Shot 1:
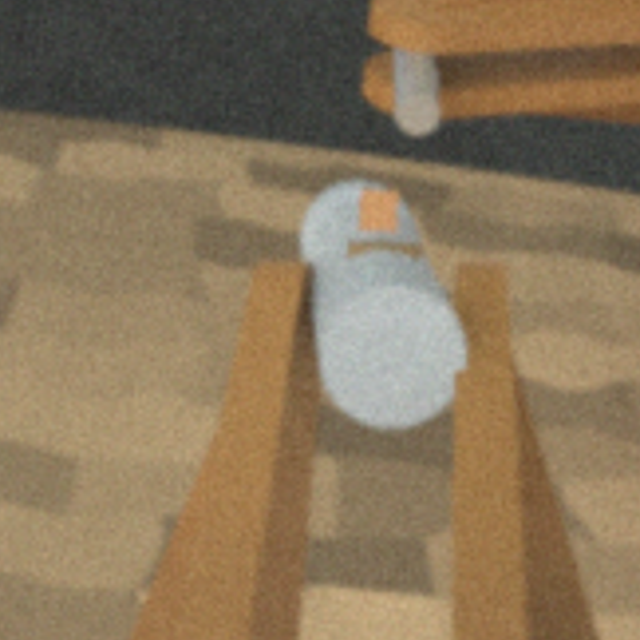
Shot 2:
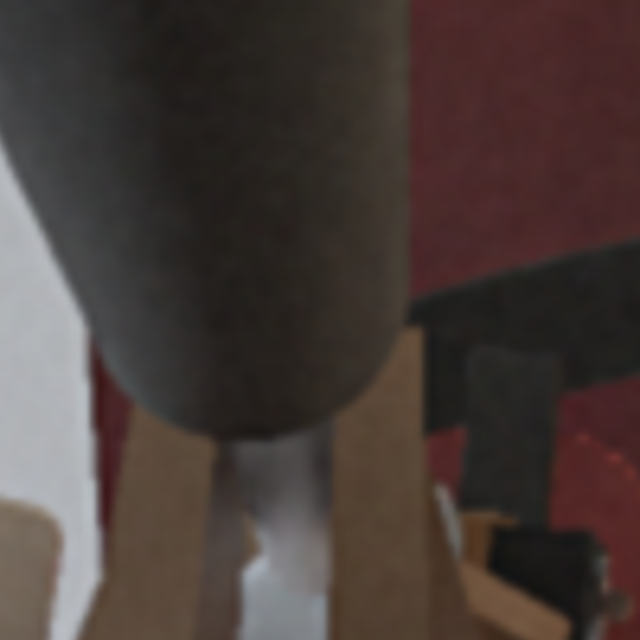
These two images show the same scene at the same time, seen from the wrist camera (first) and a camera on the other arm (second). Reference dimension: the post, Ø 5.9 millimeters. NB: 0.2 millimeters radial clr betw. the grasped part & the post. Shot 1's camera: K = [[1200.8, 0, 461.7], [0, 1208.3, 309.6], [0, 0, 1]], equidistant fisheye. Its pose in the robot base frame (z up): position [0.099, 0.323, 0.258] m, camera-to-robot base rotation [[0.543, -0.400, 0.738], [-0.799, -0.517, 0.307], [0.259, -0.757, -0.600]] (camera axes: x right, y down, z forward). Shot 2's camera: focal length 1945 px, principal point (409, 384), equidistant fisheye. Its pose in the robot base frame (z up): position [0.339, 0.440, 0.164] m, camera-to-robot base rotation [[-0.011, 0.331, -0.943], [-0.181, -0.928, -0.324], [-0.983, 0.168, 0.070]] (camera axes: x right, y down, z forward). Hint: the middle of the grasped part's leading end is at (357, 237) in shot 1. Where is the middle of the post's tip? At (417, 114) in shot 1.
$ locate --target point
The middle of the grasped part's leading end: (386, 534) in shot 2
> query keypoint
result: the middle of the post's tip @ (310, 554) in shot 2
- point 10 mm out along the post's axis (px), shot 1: (419, 146)
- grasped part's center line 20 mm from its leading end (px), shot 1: (368, 275)
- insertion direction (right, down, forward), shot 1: [-0.06, -0.54, 0.84]
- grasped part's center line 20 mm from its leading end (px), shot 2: (317, 591)
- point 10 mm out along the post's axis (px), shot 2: (317, 583)
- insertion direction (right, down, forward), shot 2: [0.00, -0.29, -0.96]
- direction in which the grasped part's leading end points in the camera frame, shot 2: [0.32, -0.32, -0.89]
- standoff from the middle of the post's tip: 25.9 mm
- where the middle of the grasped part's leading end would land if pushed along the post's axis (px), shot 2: (381, 450)
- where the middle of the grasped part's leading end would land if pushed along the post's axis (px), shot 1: (361, 143)

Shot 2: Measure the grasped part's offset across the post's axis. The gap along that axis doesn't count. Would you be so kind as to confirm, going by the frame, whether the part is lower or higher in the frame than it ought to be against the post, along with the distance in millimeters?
Higher, 7.1 mm

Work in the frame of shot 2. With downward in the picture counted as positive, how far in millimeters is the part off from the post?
-7.1 mm

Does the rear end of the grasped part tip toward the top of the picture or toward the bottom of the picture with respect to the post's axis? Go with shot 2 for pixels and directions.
down

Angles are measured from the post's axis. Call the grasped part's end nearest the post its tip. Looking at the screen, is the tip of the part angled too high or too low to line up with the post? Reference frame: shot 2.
Too high

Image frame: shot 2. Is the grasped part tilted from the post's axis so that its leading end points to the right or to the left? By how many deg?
19 degrees right

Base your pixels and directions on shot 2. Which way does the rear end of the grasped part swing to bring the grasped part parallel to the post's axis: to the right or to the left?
right

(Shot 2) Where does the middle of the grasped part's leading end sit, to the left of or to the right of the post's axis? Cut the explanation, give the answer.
right

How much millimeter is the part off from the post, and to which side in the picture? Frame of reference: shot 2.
4.7 mm to the right

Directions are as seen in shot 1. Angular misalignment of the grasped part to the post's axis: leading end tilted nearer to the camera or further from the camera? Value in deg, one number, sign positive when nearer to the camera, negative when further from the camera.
-18

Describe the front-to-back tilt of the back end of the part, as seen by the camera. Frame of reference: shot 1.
Leaning toward the camera
